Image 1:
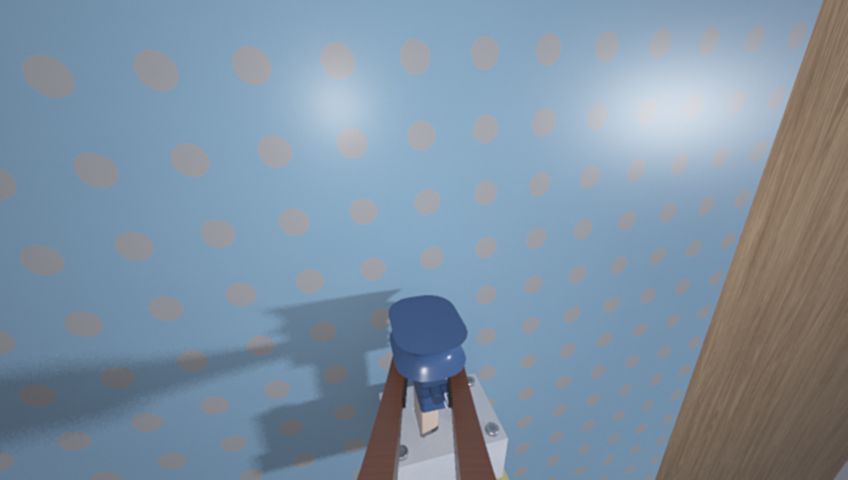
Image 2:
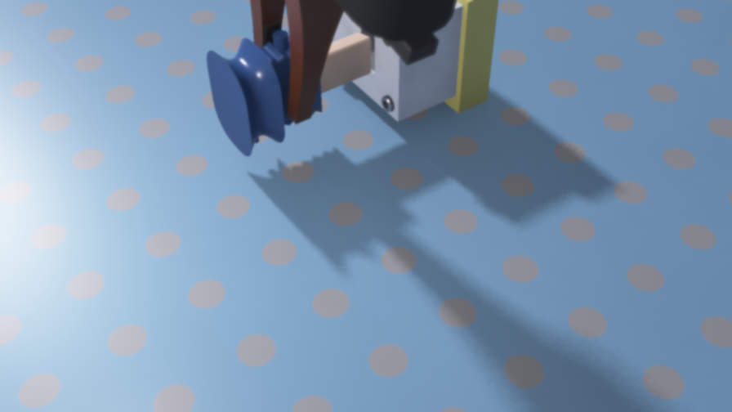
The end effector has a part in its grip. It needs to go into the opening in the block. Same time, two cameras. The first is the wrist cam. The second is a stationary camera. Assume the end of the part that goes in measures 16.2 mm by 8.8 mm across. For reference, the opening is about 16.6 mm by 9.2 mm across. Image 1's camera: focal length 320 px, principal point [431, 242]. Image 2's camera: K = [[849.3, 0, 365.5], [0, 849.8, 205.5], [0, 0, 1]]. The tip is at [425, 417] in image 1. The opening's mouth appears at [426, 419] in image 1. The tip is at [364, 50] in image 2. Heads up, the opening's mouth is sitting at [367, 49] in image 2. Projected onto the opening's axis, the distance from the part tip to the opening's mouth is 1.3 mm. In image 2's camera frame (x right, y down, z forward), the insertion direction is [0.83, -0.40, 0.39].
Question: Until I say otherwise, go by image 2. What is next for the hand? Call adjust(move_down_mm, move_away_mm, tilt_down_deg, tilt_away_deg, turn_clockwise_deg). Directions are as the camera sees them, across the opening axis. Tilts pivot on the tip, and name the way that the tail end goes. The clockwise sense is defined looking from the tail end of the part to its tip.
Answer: adjust(-0.2, 0.0, 0, 0, 0)
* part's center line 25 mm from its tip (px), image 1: [426, 378]
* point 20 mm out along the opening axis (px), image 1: [426, 389]
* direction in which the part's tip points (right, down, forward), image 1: [-0.01, 0.92, 0.39]
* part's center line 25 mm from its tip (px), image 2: [307, 73]
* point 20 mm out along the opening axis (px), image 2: [322, 67]
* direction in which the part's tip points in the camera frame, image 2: [0.83, -0.40, 0.39]
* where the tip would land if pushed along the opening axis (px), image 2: [367, 49]
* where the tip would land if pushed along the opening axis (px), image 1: [425, 419]

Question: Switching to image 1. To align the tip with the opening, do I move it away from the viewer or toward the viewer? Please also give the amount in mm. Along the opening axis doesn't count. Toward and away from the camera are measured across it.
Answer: 0 mm

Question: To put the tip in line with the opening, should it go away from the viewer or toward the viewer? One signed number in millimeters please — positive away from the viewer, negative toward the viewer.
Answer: 0
